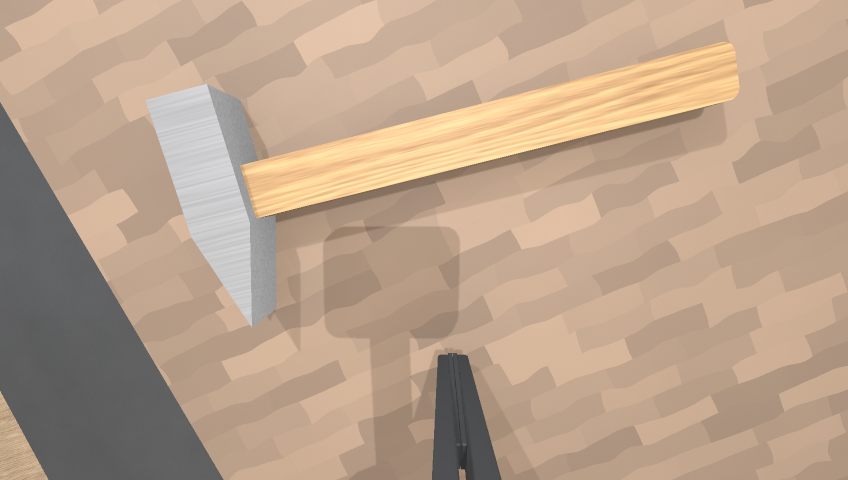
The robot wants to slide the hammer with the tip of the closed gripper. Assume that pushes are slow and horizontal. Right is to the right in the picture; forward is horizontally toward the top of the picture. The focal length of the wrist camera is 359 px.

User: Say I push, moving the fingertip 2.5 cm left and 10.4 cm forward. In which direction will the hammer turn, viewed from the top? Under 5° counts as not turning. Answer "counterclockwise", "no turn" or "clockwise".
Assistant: counterclockwise
